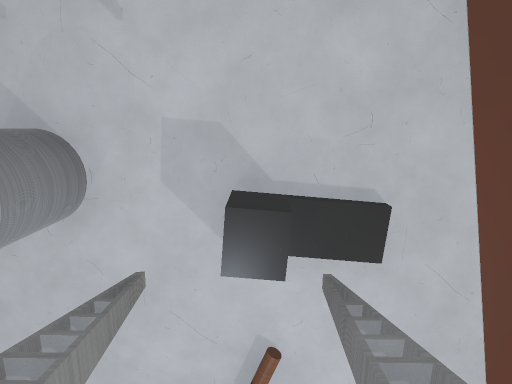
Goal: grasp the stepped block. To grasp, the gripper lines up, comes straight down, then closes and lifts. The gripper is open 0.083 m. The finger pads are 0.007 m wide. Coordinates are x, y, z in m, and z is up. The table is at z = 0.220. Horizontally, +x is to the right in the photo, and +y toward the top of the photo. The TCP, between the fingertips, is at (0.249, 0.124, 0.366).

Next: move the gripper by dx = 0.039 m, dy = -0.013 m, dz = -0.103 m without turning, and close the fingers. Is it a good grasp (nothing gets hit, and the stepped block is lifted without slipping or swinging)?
No.

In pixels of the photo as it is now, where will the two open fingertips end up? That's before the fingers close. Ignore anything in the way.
(240, 232) and (343, 233)

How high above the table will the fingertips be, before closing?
0.043 m
